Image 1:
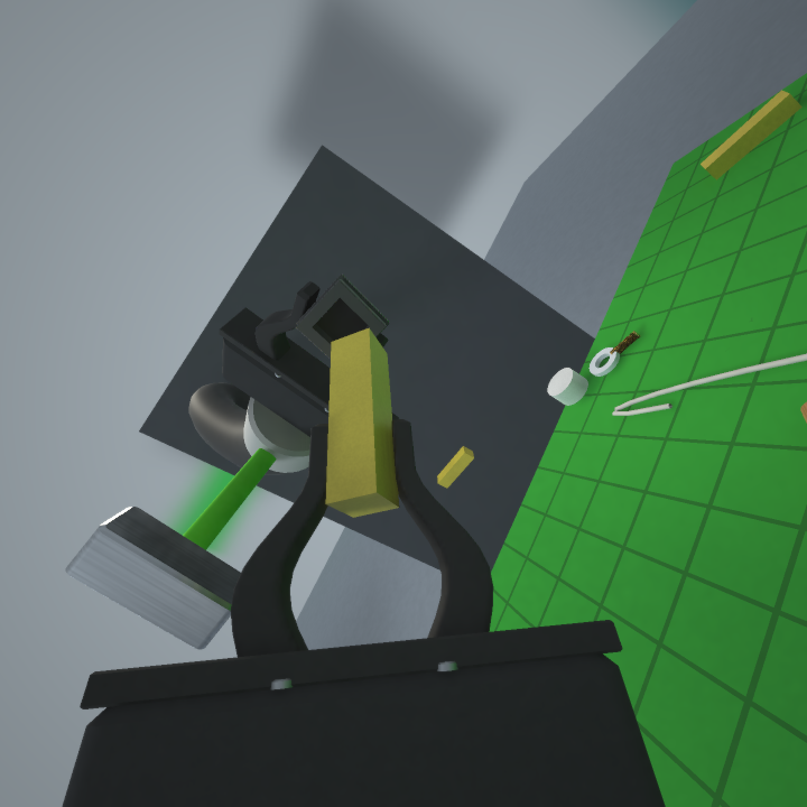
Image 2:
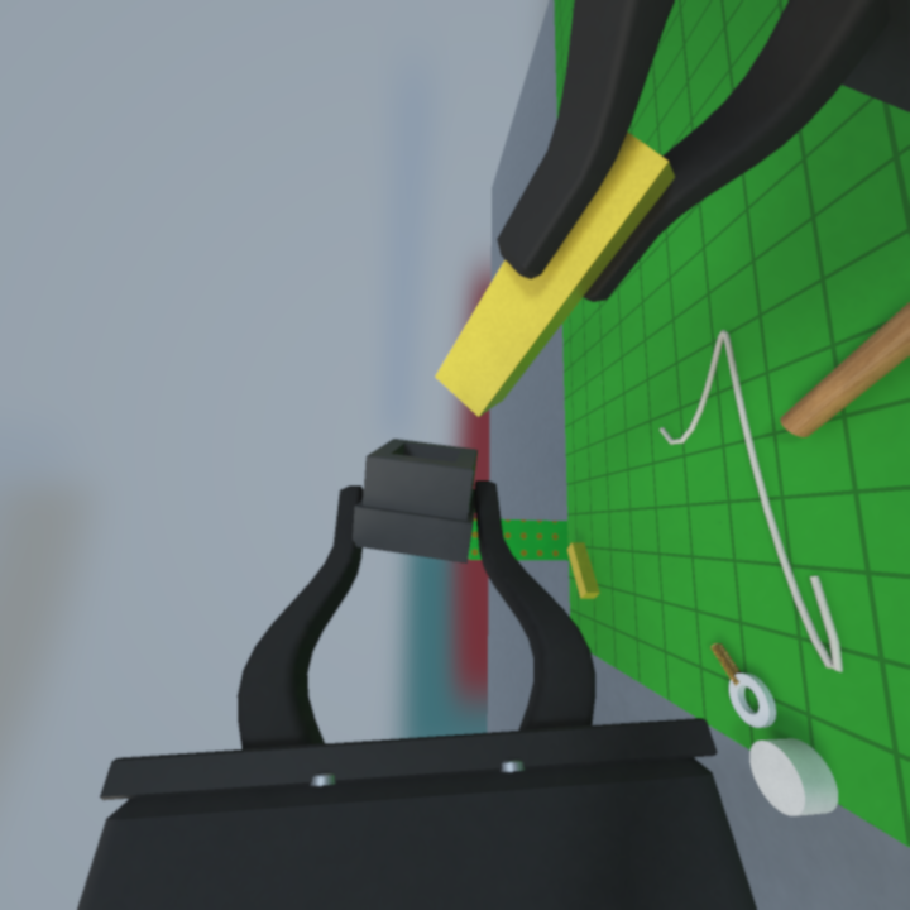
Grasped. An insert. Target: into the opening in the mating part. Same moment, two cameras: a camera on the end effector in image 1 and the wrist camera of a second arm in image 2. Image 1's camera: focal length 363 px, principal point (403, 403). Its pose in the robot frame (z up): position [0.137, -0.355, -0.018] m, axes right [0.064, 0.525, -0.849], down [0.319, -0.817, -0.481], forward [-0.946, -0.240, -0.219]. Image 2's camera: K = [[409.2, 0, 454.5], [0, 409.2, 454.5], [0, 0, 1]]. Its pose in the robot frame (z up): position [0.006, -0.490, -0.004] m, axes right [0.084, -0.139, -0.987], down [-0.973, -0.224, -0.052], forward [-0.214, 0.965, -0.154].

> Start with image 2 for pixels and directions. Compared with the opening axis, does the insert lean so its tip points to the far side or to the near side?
far side
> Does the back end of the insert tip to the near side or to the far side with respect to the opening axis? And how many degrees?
near side, 29°
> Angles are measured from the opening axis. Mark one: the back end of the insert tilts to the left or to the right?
right
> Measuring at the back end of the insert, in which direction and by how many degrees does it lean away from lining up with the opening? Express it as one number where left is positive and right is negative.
-23°
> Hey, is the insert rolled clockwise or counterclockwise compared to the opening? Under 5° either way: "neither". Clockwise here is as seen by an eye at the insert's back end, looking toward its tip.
clockwise
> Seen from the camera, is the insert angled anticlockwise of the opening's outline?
No
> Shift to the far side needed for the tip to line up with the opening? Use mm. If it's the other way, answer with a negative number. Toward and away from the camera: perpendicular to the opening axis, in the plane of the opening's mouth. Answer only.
-1
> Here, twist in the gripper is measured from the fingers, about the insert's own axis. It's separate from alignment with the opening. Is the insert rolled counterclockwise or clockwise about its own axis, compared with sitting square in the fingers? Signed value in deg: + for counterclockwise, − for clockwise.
24
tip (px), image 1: (360, 348)
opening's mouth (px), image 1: (341, 327)
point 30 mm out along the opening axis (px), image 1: (334, 339)
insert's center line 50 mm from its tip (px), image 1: (363, 472)
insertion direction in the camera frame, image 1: [-0.09, -0.33, 0.94]
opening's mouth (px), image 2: (428, 451)
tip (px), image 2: (470, 389)
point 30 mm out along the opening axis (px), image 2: (439, 339)
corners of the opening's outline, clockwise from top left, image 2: (390, 453), (404, 442), (461, 450), (455, 462)
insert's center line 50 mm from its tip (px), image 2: (598, 202)
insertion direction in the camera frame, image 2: [-0.11, 0.97, 0.21]
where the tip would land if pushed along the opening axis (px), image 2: (462, 454)
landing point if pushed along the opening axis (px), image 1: (361, 339)
